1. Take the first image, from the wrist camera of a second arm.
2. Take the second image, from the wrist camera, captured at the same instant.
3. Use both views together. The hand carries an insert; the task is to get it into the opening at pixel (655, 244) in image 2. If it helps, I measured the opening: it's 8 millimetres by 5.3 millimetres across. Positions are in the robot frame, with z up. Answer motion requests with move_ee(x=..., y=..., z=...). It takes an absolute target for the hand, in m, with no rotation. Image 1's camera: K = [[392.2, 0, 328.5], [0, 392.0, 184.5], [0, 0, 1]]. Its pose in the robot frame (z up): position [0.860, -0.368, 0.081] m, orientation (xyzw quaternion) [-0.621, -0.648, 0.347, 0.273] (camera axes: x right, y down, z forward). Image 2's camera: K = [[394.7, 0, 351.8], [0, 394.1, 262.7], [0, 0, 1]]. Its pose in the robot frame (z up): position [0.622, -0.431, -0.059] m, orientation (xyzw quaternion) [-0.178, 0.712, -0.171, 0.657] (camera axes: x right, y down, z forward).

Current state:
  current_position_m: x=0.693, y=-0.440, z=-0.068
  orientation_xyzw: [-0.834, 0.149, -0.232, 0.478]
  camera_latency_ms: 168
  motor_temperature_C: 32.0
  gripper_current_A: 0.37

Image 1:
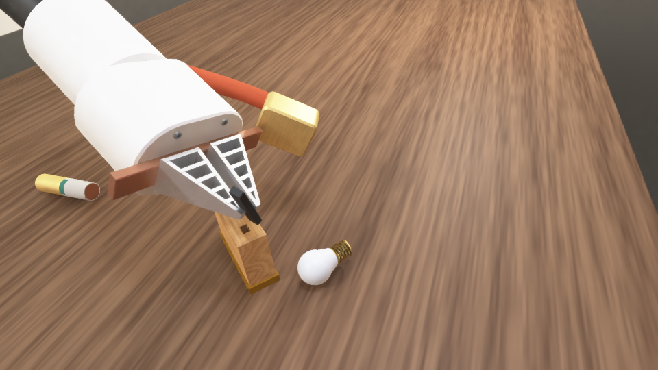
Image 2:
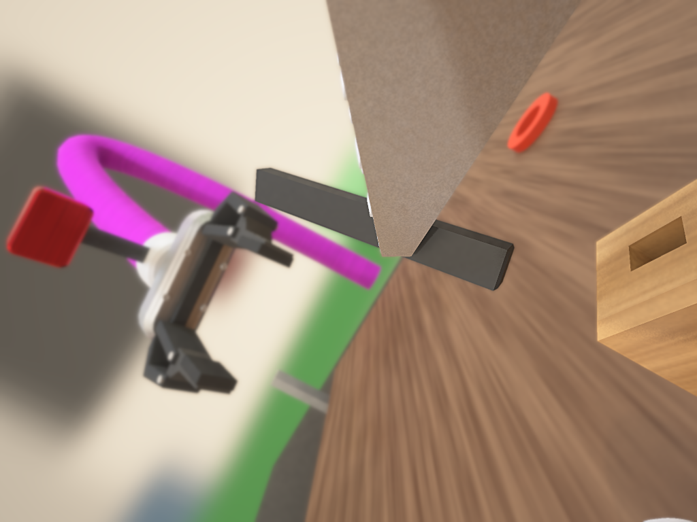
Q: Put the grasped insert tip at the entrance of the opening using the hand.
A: move_ee(x=0.686, y=-0.452, z=-0.082)

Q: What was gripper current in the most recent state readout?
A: 0.37 A

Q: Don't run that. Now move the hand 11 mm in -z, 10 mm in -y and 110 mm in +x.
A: move_ee(x=0.803, y=-0.450, z=-0.079)
